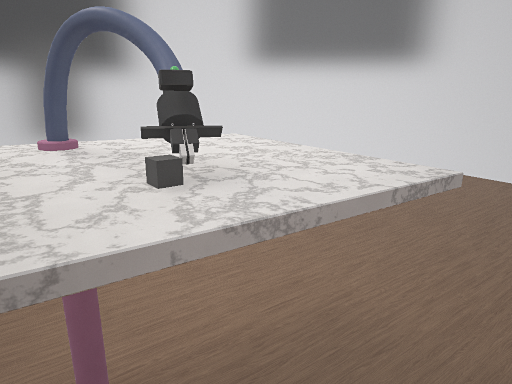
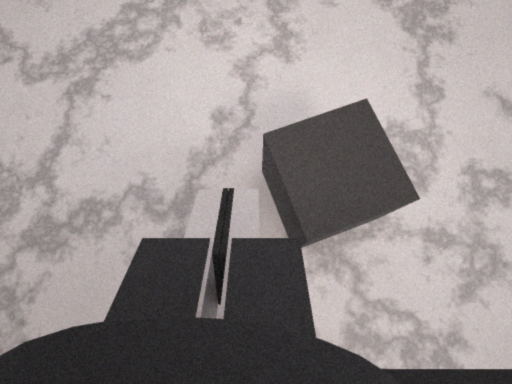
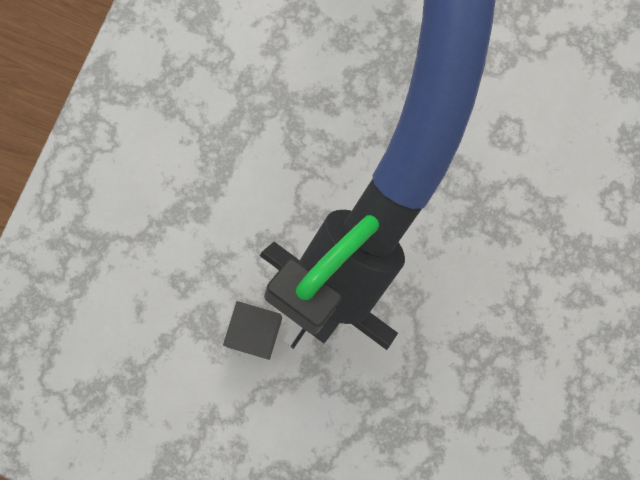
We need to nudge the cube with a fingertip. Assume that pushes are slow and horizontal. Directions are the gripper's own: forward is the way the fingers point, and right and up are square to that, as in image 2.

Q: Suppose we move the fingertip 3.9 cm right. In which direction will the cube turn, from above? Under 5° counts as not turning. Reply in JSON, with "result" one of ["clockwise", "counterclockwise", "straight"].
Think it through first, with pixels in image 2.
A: The push goes from [230, 212] to [337, 214].
In image 2, it goes mostly right.
The center of mass is at [326, 182]. Projected to the push's height, it's at [333, 173].
The push's line passes below the center of mass.
Pushing right, below the center of mass, turns it counterclockwise.
Answer: {"result": "counterclockwise"}
